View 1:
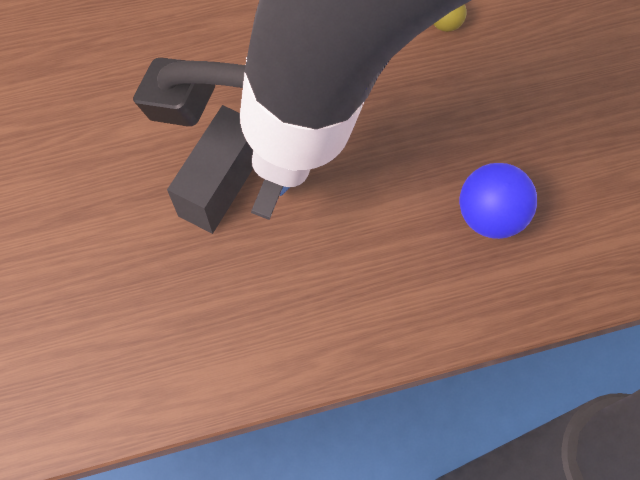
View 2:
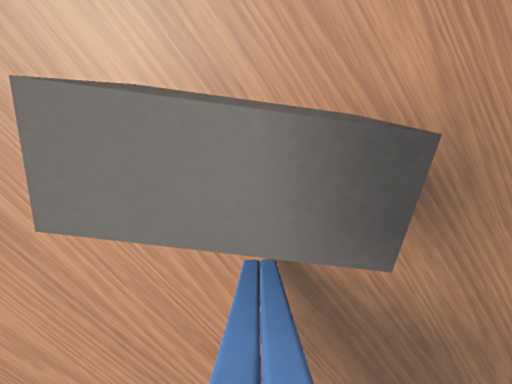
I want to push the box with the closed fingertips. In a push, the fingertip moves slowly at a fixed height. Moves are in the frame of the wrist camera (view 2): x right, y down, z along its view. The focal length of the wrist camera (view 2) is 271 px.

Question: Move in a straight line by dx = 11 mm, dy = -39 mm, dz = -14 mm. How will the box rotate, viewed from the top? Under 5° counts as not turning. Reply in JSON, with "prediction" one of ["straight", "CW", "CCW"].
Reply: {"prediction": "CCW"}
